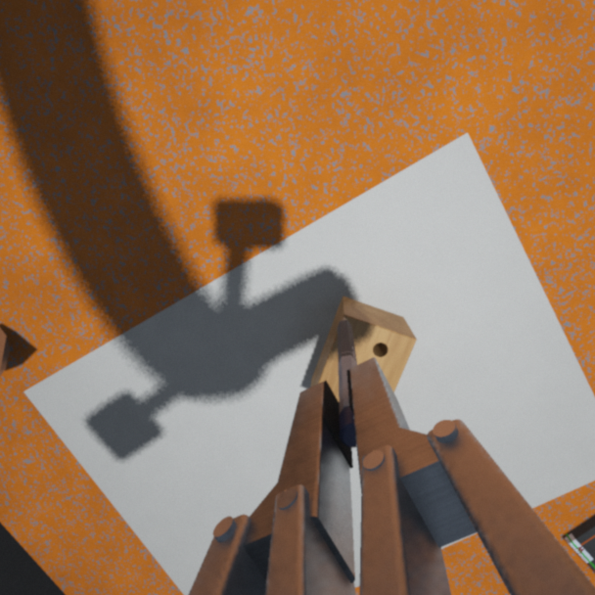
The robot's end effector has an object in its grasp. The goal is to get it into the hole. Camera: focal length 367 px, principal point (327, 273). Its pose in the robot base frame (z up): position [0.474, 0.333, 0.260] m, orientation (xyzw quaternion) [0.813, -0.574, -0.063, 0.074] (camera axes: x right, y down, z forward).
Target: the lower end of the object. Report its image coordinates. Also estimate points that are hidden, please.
(343, 317)
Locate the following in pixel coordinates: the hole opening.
(380, 349)
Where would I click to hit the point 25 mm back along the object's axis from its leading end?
(345, 332)
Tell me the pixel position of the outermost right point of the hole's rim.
(388, 348)
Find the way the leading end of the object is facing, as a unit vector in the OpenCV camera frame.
[0.02, -0.19, 0.98]
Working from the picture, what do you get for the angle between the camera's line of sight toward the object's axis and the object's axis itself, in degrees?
18
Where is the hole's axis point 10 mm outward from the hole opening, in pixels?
(382, 356)
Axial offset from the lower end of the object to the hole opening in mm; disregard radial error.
12.1 mm
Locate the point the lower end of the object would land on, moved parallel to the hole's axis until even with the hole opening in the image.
(343, 311)
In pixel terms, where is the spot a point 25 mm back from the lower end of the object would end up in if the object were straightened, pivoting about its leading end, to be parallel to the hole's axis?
(345, 332)
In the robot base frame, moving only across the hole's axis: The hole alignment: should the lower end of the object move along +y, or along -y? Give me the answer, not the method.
-y
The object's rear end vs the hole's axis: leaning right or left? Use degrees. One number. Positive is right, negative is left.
0
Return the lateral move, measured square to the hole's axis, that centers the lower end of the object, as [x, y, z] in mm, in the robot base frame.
[-15.7, -30.2, 0.0]
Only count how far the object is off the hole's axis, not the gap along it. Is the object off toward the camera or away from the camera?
toward the camera
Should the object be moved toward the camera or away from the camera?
away from the camera
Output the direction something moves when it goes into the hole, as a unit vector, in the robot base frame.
[0.00, 0.00, -1.00]
